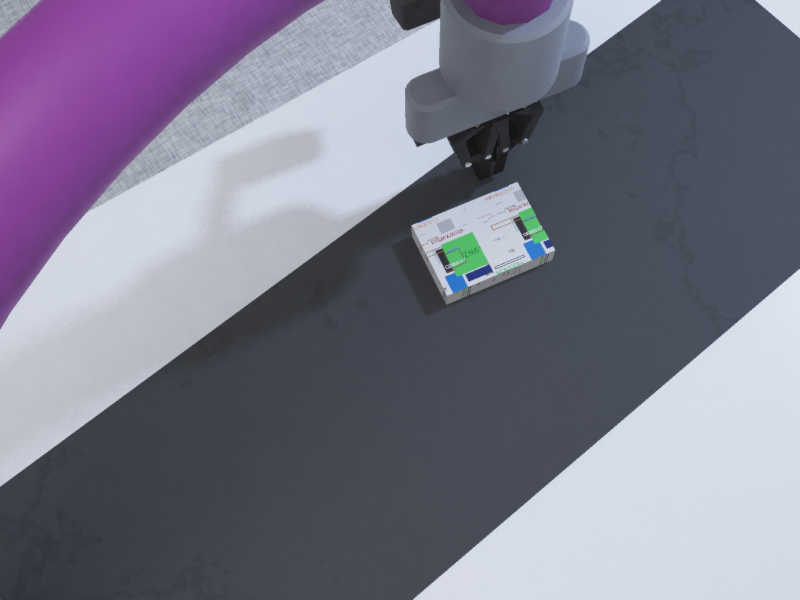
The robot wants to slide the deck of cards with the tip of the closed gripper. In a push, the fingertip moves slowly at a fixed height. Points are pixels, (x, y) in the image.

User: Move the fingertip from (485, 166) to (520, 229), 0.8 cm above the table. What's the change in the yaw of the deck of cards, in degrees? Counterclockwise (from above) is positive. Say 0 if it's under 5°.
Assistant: -35
